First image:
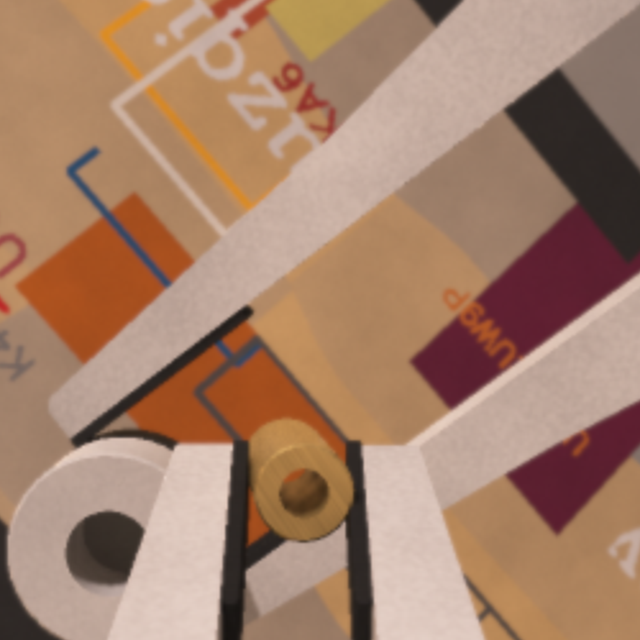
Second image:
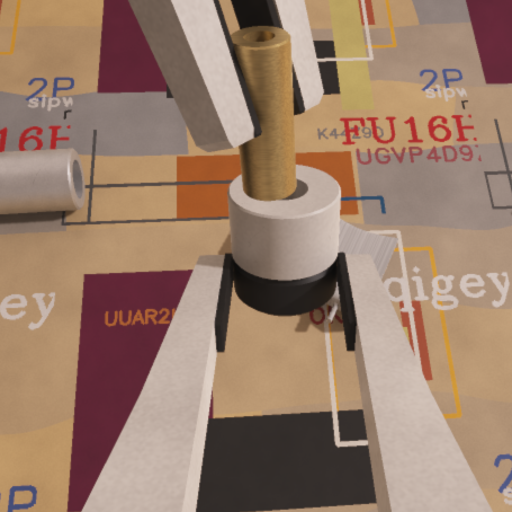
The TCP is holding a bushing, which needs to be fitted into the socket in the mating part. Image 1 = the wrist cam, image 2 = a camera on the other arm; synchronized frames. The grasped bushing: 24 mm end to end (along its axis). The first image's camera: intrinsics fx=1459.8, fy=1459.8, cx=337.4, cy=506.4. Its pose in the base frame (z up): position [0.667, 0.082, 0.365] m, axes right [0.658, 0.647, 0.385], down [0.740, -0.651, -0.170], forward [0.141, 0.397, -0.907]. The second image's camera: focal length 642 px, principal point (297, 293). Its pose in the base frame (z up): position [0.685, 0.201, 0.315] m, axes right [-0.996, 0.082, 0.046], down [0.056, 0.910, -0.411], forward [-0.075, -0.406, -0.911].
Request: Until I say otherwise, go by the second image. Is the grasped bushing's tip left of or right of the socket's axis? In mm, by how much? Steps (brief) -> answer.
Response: Tip at (269, 186), socket at (284, 188)
Gap along the axis ≈ 12.9 mm
Pushed straight in, it lands at (271, 252)
Its miss has a component of 13.9 px left
Scale that way ≈ 5.24 px/mm
Offset = 13.9 / 5.24 = 2.7 mm
So: 2.7 mm left
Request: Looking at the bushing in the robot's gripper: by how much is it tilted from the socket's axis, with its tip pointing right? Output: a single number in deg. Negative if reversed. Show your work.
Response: Tip at (269, 186)
20 mm back along its center line: (261, 66)
If it were straight, that would be at (266, 62)
The difference has a component of 4.8 px left
At about 6.92 px/mm, that's 4.8 / 6.92 = 0.7 mm
Its back end leans asin(0.7 / 20) = 2° that way, so its tip points right
So: 2
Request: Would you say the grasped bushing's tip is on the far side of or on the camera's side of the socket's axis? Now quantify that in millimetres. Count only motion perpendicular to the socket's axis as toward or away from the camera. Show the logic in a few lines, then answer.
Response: The second image: tip at (269, 186), socket at (284, 188)
The first image: tip at (286, 461), socket at (109, 554)
Let g be the gap along the axis, d the offset away from the second image's camera, and s the offset to the right in the second image
s ≈ -2.6 mm
In the second image it looks 0.3 mm out along the axis: 0.88 g + 0.47 d + 0.01 s = 0.3
In the first image it looks -17.9 mm out along the axis: 0.23 g + 0.92 d - 0.31 s = -17.9
Solving: g = 13.0 mm, d = -23.6 mm
So: 23.6 mm to the camera's side
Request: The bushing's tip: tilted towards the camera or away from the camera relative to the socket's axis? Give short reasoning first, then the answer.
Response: Tip at (269, 186)
20 mm back along its center line: (261, 66)
If it were straight, that would be at (266, 62)
The difference has a component of 3.0 px towards the camera
At about 2.21 px/mm, that's 3.0 / 2.21 = 1.4 mm
Its back end leans asin(1.4 / 20) = 4° that way, so its tip points away from the camera
So: away
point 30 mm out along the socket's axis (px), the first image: (68, 616)
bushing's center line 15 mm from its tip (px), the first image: (296, 479)
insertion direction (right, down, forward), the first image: [-0.03, -0.16, 0.99]
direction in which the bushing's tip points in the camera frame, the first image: [-0.10, -0.15, 0.98]
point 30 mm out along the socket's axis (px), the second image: (282, 36)
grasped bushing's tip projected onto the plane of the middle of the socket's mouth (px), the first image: (287, 445)
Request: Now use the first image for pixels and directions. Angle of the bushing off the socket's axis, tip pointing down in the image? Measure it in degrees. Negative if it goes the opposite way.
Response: 1
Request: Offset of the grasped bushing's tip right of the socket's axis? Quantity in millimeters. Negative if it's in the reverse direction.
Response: 20.3
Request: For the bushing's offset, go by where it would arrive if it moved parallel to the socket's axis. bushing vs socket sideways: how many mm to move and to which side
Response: 20.3 mm, left
